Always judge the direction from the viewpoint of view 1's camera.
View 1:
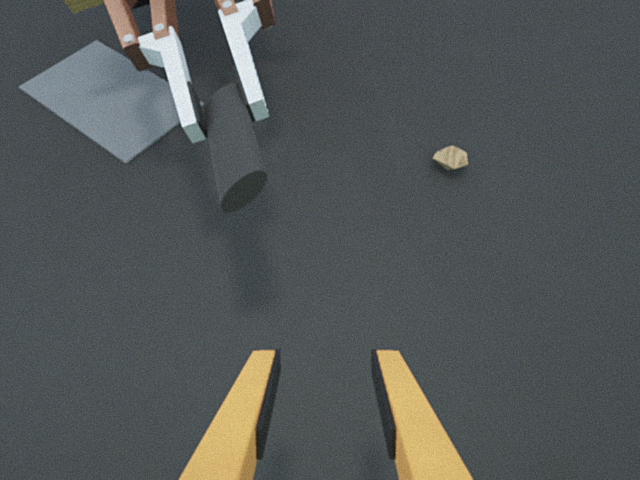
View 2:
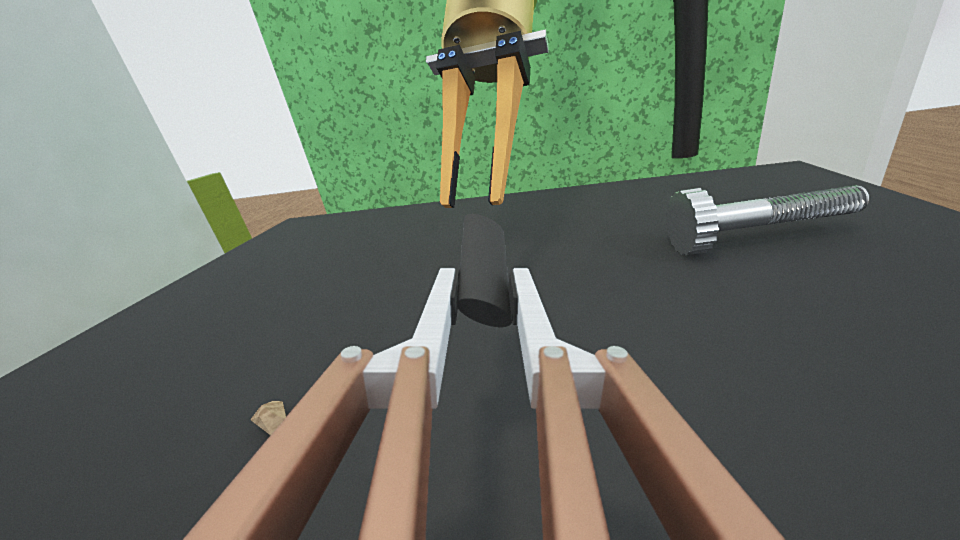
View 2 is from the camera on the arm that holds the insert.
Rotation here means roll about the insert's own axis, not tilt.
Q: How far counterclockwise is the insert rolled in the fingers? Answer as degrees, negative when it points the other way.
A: 30
